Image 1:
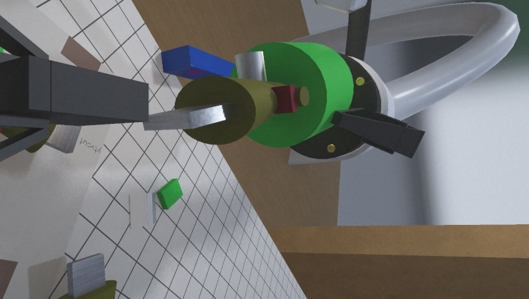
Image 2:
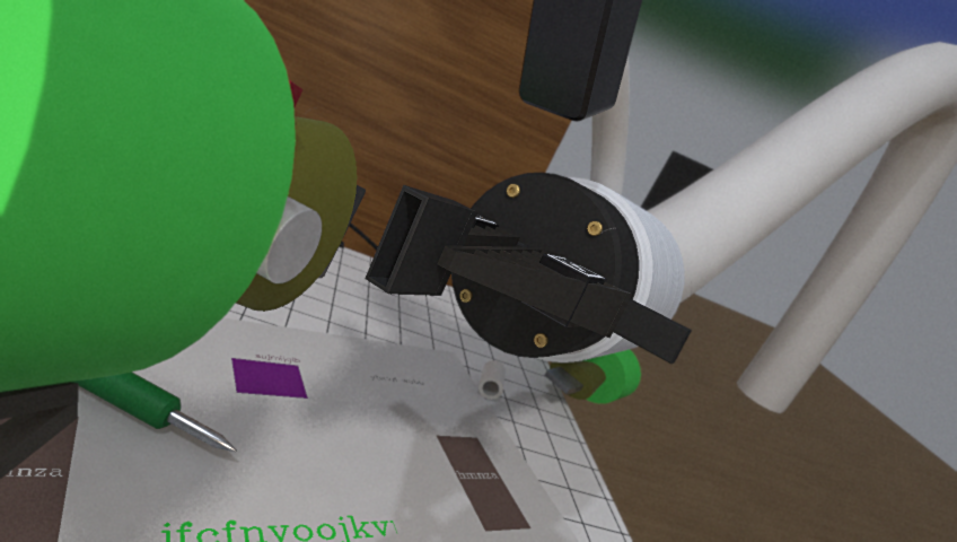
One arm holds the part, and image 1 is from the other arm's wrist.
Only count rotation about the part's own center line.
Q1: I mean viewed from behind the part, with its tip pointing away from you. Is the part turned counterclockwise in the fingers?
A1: No
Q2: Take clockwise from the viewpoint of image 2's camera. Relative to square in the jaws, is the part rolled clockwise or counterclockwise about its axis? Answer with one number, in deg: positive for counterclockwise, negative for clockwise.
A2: -26
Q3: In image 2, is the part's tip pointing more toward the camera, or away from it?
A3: Away
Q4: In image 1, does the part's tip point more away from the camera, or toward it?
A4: Toward
